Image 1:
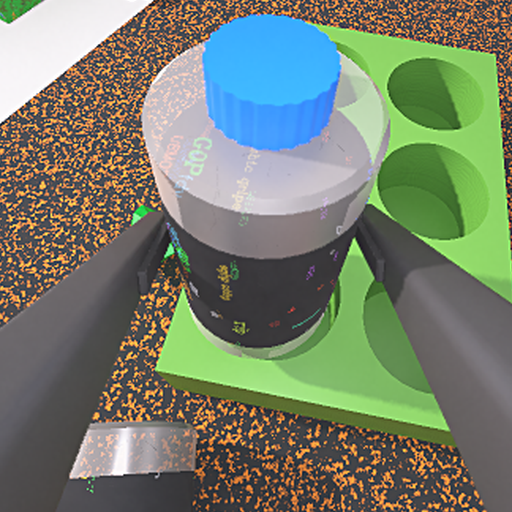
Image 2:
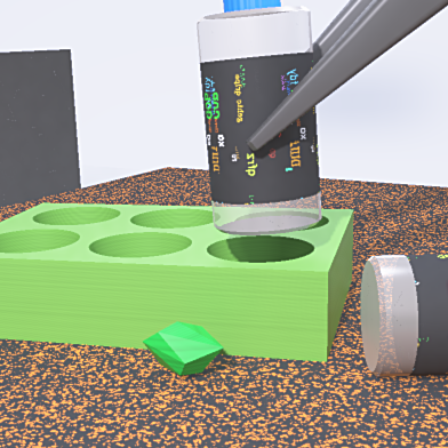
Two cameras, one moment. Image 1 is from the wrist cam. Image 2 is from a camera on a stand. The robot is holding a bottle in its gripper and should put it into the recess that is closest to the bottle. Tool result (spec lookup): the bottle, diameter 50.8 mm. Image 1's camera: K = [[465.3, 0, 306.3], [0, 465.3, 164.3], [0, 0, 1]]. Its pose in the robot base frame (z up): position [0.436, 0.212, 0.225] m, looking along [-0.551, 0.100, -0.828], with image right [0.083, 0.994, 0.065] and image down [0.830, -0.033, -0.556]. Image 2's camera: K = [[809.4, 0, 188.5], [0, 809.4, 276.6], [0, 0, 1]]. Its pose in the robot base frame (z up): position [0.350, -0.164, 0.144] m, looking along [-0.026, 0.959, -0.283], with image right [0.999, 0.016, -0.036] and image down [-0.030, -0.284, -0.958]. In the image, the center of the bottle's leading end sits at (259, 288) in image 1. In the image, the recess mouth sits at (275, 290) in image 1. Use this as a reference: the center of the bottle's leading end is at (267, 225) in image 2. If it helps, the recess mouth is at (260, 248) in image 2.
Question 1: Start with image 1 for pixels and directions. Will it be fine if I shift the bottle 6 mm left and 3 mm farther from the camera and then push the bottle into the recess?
No. That move goes the wrong way. Swing the bottle's back end 2.4° left and 3.3° closer to the camera, pivoting on its lower end. Shift the bottle 6 mm right and 3 mm farther from the camera. Then push it straight in.
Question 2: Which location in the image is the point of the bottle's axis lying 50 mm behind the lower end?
(263, 217)
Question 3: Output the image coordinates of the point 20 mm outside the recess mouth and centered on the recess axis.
(275, 271)
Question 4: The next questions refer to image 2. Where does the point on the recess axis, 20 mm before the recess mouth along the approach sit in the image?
(259, 207)
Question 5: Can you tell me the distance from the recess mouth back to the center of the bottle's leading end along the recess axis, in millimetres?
13 mm
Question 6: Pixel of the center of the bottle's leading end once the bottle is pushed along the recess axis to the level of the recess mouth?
(267, 251)
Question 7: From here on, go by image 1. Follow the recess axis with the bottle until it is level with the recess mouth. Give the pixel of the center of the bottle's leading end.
(260, 299)
